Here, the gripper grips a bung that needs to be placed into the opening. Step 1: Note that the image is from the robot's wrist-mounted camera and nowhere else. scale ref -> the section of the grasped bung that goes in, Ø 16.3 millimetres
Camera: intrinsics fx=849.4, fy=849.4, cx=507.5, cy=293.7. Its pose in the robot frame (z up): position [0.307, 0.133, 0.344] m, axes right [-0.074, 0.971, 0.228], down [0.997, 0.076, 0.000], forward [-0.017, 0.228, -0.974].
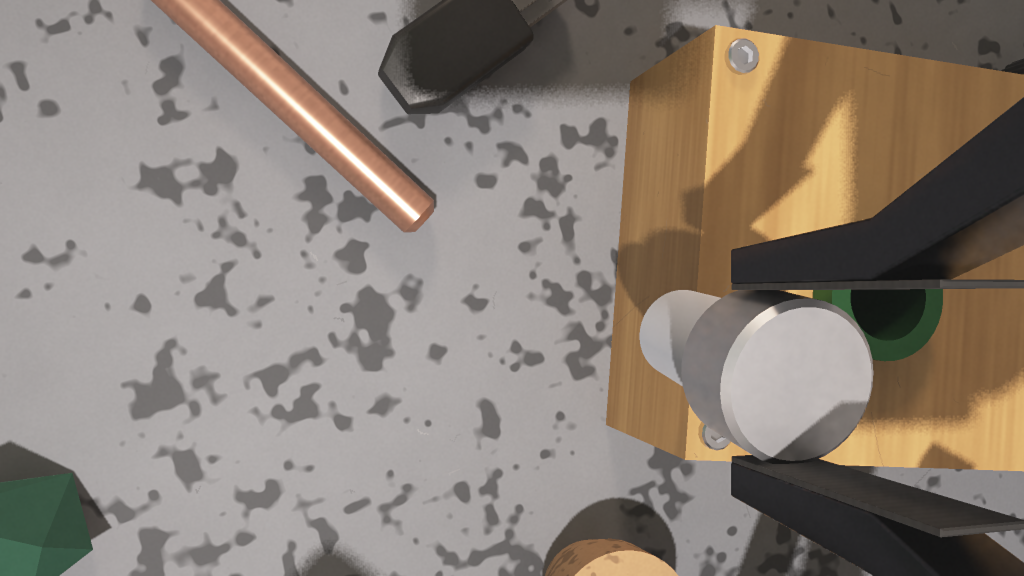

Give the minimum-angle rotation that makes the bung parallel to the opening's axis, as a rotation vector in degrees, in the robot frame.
[1, -8, 0]
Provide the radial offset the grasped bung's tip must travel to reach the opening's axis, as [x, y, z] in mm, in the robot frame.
[-9.6, 43.9, 0.0]
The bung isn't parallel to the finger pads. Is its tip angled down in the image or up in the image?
Up
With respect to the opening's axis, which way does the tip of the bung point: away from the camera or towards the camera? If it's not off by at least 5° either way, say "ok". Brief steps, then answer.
Tip at (680, 333)
30 mm back along its center line: (772, 372)
If it were straight, that would be at (771, 343)
The difference has a component of 2.5 px away from the camera
At about 6.43 px/mm, that's 2.5 / 6.43 = 0.4 mm
Its back end leans asin(0.4 / 30) = 1° that way, so its tip points towards the camera
=> ok
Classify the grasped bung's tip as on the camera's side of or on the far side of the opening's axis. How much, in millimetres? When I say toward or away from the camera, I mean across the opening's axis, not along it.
44.1 mm to the camera's side
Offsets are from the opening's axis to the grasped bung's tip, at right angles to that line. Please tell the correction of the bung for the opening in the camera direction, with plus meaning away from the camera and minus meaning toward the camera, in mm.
+44.1 mm
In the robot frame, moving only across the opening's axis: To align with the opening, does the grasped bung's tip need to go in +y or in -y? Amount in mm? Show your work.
Move down in the image ≈ -8.2 mm, along [1.00, 0.03, 0.00]
Move away from the camera ≈ 44.1 mm, along [-0.03, 1.00, 0.00]
y: -8.2 × 0.03 + 44.1 × 1.0 = 43.9 mm
=> 43.9 mm +y
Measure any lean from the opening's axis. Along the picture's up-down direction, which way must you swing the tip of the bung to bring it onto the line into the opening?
Downward
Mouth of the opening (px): (888, 297)
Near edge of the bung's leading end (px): (639, 332)
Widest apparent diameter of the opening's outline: 86 px
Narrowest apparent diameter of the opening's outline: 75 px
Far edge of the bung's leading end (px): (720, 334)
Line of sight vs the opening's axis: 37°
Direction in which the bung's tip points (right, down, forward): [-0.23, -0.14, 0.96]
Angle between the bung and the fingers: 8°
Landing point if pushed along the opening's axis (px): (671, 332)
